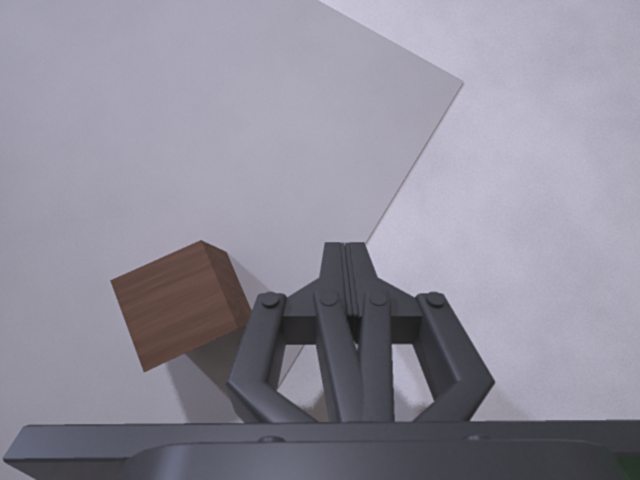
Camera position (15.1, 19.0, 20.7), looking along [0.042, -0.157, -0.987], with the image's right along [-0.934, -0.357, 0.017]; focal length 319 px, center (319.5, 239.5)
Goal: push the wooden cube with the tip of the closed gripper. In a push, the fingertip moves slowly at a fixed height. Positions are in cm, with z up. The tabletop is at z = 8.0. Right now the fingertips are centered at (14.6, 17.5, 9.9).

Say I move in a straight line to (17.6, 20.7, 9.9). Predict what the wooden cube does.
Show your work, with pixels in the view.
The push goes from (343, 256) to (226, 315).
In the view, it goes mostly left.
The center of mass is at (191, 302).
The push's line passes below the center of mass.
Pushing left, below the center of mass, turns it clockwise.
Answer: It slides, and turns clockwise by about 60° (seen from above).
